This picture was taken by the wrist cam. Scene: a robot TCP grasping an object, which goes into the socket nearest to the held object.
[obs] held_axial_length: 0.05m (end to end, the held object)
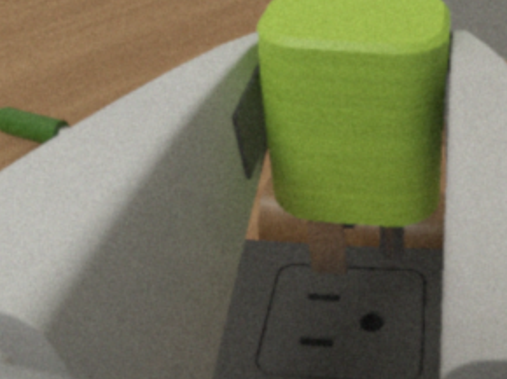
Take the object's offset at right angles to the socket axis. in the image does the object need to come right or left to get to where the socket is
left
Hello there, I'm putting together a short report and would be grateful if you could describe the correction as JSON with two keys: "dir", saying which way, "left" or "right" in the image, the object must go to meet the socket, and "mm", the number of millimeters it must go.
{"dir": "left", "mm": 5.1}
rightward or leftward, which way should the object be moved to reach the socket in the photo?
leftward
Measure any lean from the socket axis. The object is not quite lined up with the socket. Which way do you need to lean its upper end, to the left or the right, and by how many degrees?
To the left, 2°
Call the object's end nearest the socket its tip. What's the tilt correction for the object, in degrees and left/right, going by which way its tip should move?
2° right
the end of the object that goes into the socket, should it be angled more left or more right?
right
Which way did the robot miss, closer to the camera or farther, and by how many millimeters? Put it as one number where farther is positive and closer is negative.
-1.3 mm
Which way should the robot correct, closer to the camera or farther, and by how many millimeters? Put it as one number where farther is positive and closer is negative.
+1.3 mm
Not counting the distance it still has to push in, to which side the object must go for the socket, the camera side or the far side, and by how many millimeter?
To the far side, 1.3 mm.
